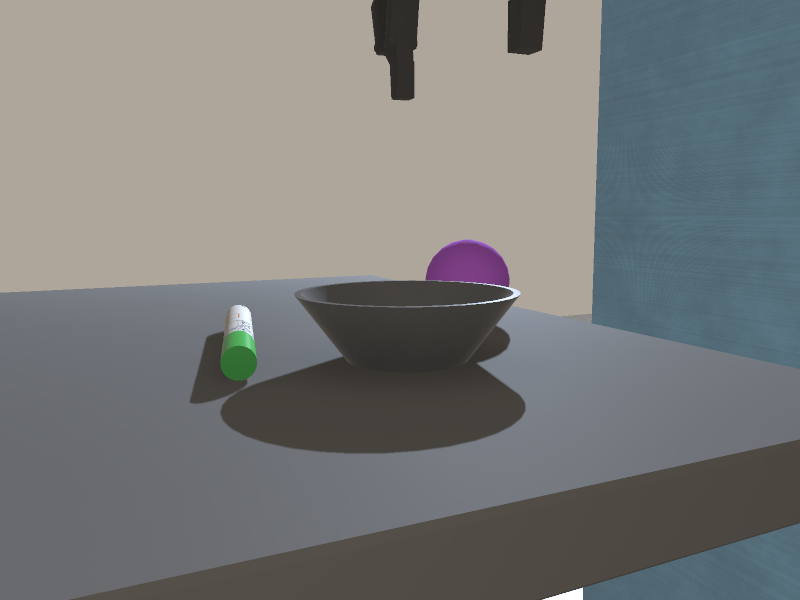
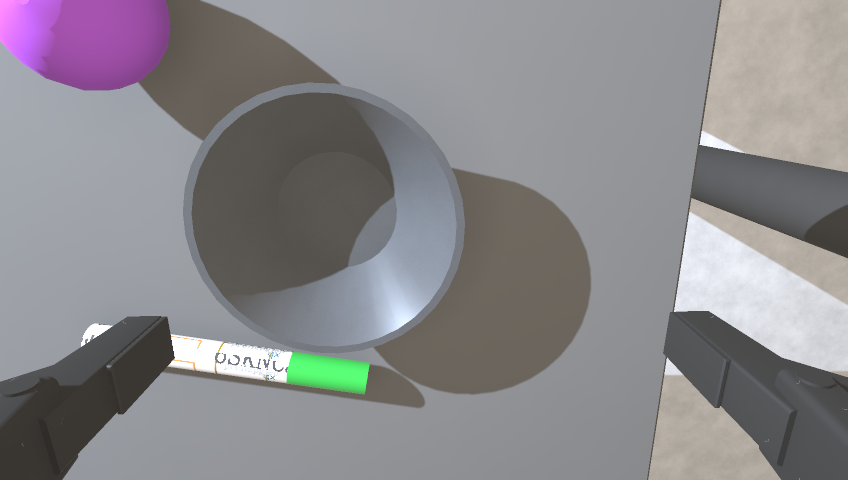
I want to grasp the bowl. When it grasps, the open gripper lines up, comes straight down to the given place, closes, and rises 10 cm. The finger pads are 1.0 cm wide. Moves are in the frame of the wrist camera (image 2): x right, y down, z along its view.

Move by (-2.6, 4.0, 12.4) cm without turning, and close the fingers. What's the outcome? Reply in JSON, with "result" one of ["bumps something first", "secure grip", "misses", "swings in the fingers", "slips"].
{"result": "misses"}
